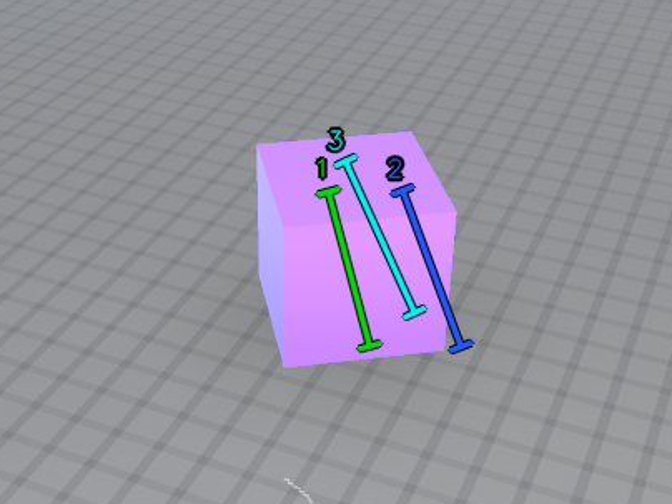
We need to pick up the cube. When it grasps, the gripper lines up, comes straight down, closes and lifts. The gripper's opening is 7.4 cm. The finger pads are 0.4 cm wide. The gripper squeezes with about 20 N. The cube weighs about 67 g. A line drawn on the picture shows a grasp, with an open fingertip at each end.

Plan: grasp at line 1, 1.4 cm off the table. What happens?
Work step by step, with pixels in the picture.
Open fingertips: [328, 191] and [369, 346]
Way in: clear.
The fingers overlap it by 2.9 cm from their tips.
Width at the pads: 4.2 cm
Once gripped, the pads press on it head-on.
Weight: about 67 g
Center of mass: [349, 246], 0.0 cm horizontally from the middle of where it's gripped
The pads can hold that.
Answer: It's held firmly, and lifts cleanly.
